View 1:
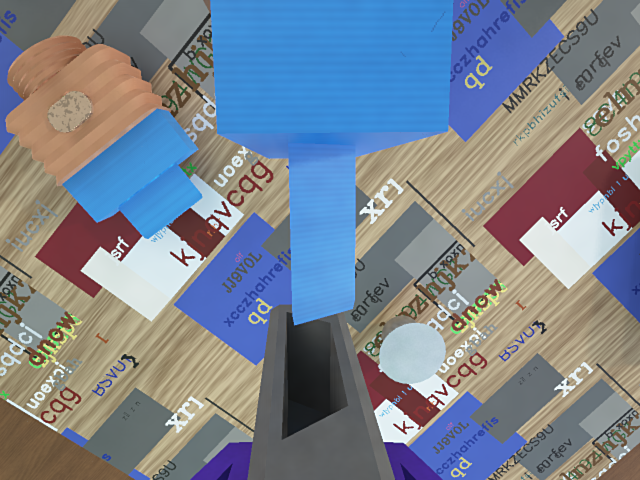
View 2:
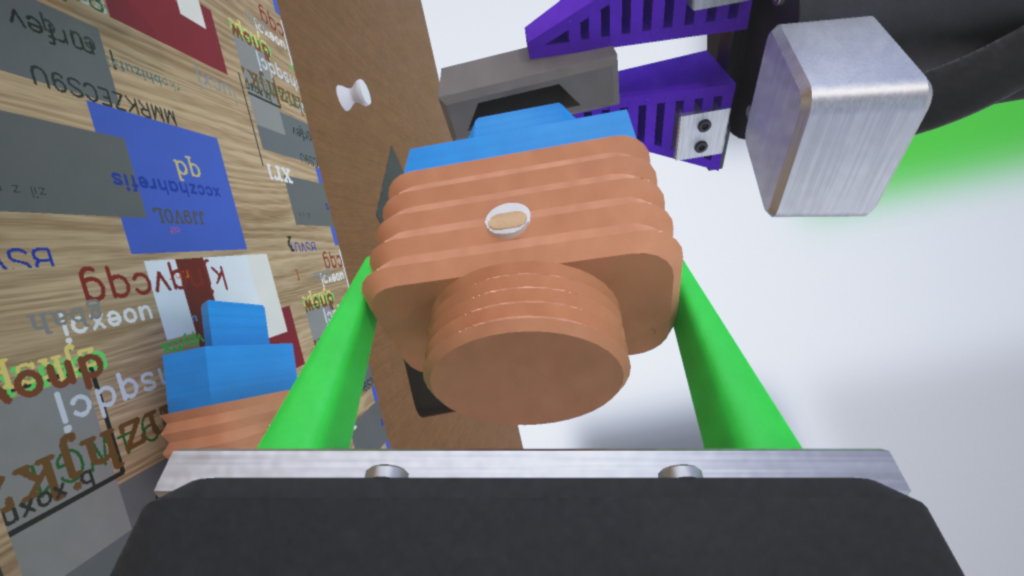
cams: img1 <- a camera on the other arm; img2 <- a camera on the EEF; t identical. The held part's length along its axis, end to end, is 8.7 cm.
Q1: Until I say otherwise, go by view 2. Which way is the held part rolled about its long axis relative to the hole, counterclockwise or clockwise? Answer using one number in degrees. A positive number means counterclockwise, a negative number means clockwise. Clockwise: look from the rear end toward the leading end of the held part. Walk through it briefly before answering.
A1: Across its leading end, its midline runs from (467, 131) to (574, 111)
Matched to the hole, that would run from (467, 132) to (574, 111)
So it's rolled about 1° clockwise
=> -1
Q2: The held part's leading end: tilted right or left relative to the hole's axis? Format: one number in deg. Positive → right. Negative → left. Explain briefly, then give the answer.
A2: Leading end at (520, 121)
50 mm back along its center line: (522, 238)
If it were straight, that would be at (536, 234)
The difference has a component of 13.7 px left
At about 4.55 px/mm, that's 13.7 / 4.55 = 3.0 mm
Its rear end leans asin(3.0 / 50) = 3° that way, so its leading end points right
=> 3
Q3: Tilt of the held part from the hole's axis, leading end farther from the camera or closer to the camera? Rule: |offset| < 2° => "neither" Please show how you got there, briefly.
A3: If it were straight, the held part would be seen about 28° from end-on
It's seen about 29° from end-on
Its rear end leans 29 - 28 = 1° farther from the camera, so its leading end points closer to the camera
=> neither
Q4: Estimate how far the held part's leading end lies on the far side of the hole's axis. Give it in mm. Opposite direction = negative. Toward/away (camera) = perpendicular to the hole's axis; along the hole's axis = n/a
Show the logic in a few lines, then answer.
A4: View 2: leading end at (520, 121), hole at (520, 106)
View 1: leading end at (319, 284), hole at (311, 357)
Let g be the gap along the axis, d the offset away from view 2's camera, and s the offset to the right in view 2
s ≈ -0.8 mm
In view 2 it looks 4.1 mm out along the axis: 0.45 g + 0.89 d + 0.01 s = 4.1
In view 1 it looks 10.6 mm out along the axis: 0.88 g + 0.01 d - 0.48 s = 10.6
Solving: g = 11.6 mm, d = -1.3 mm
=> -1.3
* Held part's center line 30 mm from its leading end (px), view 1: (316, 74)
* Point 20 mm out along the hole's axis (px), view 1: (310, 231)
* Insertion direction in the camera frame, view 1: [0.00, 0.97, 0.23]
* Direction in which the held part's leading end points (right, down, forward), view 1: [0.01, 0.99, 0.17]
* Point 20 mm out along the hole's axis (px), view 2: (525, 139)
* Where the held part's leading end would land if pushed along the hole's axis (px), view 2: (517, 103)
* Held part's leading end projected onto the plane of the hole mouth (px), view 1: (319, 354)
